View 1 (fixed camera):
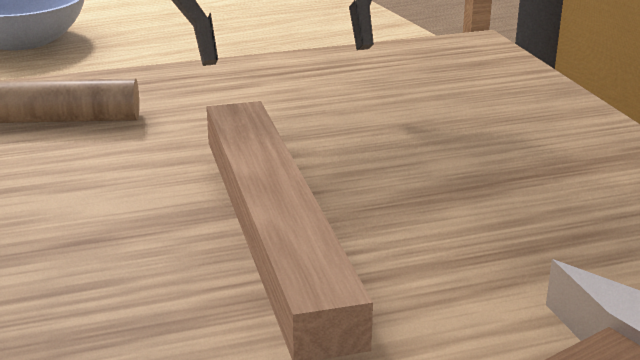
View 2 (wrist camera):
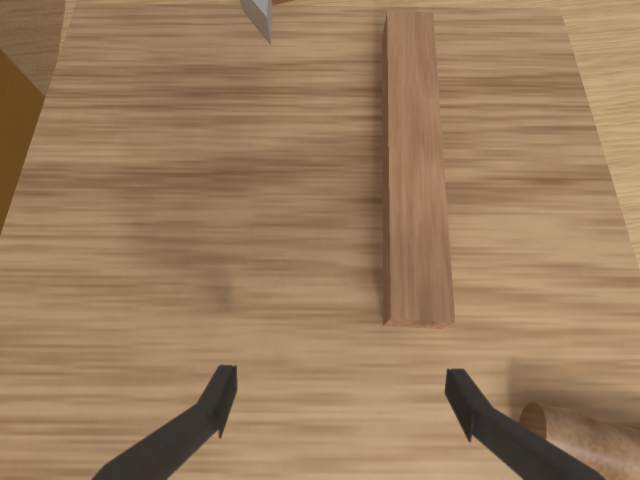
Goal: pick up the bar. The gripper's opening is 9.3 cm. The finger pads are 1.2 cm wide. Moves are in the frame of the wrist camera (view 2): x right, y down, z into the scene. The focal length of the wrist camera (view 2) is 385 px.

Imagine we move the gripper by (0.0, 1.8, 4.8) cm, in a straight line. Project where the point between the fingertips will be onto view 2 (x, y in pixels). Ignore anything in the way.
(336, 380)

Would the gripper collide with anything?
Yes
